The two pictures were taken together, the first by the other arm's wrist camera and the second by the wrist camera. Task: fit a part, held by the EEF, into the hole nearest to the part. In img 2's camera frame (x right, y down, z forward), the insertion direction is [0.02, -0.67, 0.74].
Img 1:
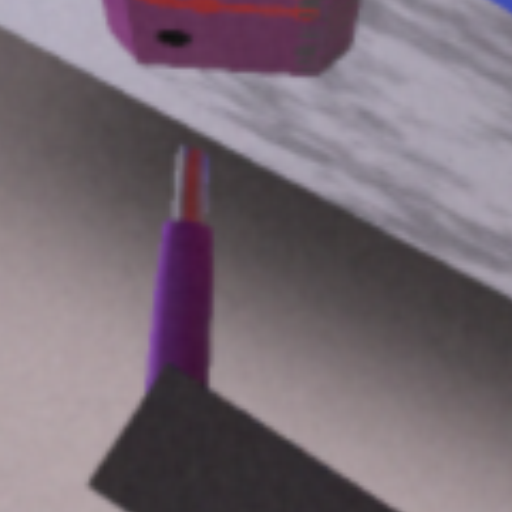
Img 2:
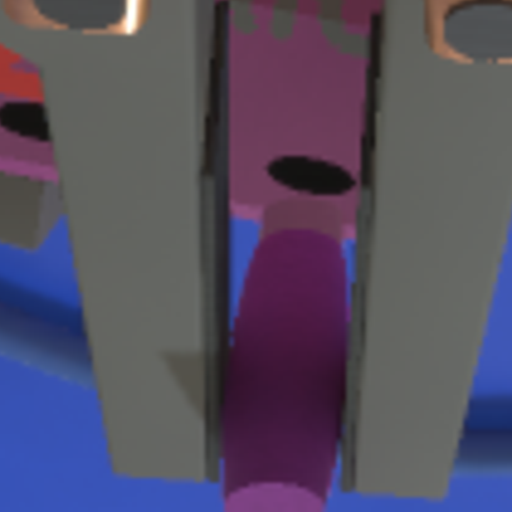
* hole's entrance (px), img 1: (173, 37)
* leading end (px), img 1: (193, 152)
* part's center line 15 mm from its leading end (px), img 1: (180, 343)
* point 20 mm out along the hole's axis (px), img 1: (155, 290)
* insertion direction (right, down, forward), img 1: [0.06, -0.99, 0.10]
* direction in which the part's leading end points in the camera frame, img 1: [0.06, -0.99, 0.10]
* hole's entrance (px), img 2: (310, 175)
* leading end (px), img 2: (303, 210)
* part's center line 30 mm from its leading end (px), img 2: (279, 453)
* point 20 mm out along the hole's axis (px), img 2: (296, 323)
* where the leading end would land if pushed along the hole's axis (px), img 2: (309, 146)
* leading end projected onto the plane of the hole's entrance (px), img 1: (201, 38)
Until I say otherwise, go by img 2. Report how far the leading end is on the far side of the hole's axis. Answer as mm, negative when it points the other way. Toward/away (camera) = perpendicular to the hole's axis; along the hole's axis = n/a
-2.3
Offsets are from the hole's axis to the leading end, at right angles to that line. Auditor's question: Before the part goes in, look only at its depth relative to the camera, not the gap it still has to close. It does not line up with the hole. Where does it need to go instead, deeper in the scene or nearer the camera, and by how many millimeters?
Deeper in the scene, 2.3 mm
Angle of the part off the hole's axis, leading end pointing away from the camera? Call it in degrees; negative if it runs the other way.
0
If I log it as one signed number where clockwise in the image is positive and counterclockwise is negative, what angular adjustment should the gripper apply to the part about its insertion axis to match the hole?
12°
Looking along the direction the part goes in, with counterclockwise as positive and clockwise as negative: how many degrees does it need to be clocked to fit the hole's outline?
-12°
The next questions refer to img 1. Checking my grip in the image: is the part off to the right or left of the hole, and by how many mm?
Right, 2.2 mm
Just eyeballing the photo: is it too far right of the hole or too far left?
It's too far right.
